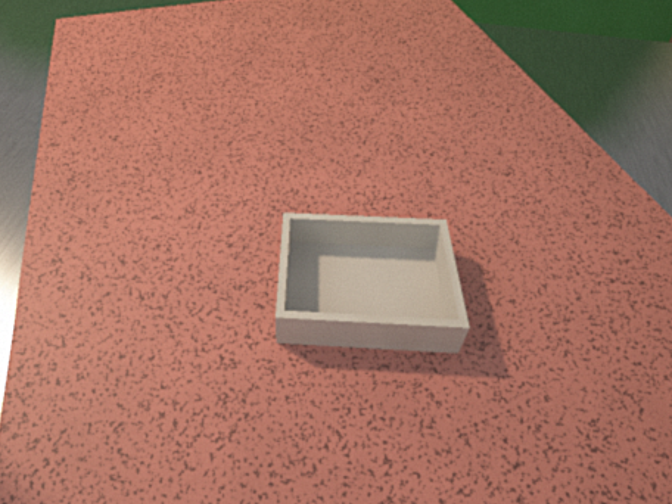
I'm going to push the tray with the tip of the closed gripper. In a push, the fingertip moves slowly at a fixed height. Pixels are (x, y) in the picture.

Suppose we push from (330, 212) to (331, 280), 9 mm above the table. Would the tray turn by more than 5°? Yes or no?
Yes
